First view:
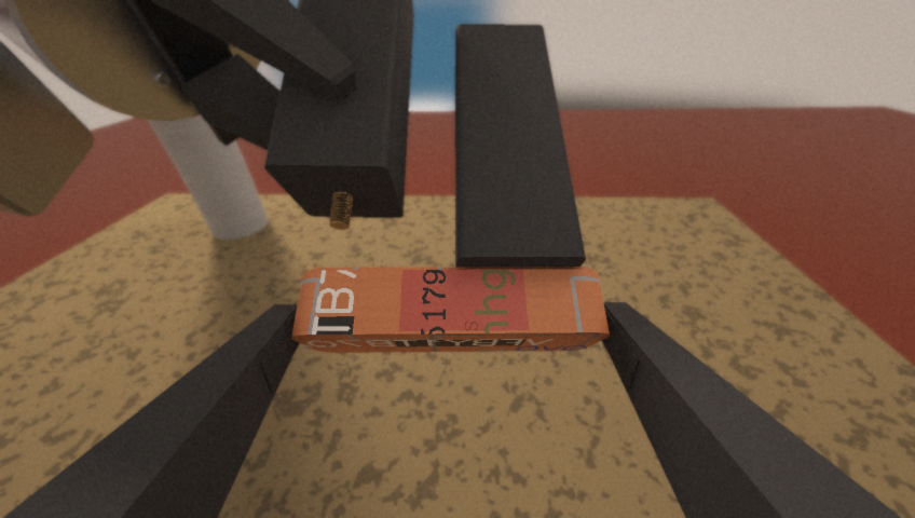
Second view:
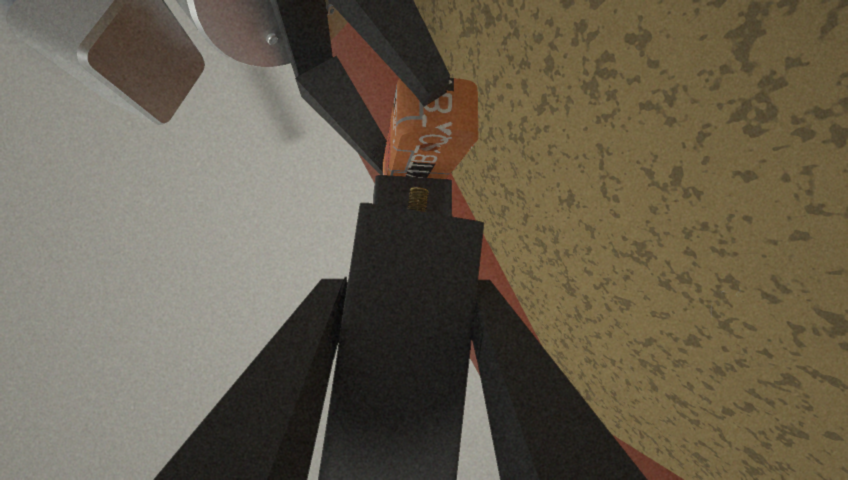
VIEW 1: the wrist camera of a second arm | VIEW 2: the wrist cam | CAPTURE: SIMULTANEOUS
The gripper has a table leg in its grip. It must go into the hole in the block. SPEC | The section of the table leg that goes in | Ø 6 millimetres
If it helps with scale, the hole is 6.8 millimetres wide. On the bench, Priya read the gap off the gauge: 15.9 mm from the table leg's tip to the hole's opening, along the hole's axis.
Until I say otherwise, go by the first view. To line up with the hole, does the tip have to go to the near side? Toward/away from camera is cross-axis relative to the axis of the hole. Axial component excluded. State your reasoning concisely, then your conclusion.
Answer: The first view: tip at [339, 226], hole at [352, 281]
The second view: tip at [419, 190], hole at [430, 147]
Let g be the gap along the axis, d the offset away from the first view's camera, and s the offset to the right in the first view
s ≈ -5.6 mm
In the first view it looks 15.9 mm out along the axis: 0.94 g - 0.34 d - 0.01 s = 15.9
In the second view it looks -3.2 mm across the axis (right is positive): 0.99 d + 0.12 s = -3.2
Solving: g = 15.9 mm, d = -2.6 mm
Final answer: No
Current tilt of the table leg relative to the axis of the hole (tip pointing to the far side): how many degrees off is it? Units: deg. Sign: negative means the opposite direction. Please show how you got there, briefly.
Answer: Tip at [339, 226]
50 mm back along its center line: [355, 90]
If it were straight, that would be at [357, 103]
The difference has a component of 13.5 px to the near side
At about 2.27 px/mm, that's 13.5 / 2.27 = 5.9 mm
Its tail end leans asin(5.9 / 50) = 7° that way, so its tip points to the far side
Final answer: 7
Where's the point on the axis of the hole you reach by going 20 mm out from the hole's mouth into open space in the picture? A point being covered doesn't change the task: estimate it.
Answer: [359, 221]
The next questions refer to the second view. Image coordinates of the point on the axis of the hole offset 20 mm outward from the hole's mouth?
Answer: [429, 207]
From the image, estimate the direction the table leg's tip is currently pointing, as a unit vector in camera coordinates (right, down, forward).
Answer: [0.12, -0.98, 0.13]
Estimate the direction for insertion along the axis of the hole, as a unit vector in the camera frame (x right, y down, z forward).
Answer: [0.00, -0.99, 0.13]
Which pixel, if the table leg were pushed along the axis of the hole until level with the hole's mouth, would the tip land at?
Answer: [419, 140]
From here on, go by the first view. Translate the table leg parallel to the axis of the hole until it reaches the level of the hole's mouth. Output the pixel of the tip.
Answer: [332, 276]
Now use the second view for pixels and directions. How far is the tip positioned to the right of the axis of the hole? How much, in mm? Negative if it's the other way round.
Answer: -3.3
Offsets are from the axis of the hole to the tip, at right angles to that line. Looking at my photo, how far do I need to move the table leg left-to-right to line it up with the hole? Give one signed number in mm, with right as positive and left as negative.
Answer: +3.3 mm
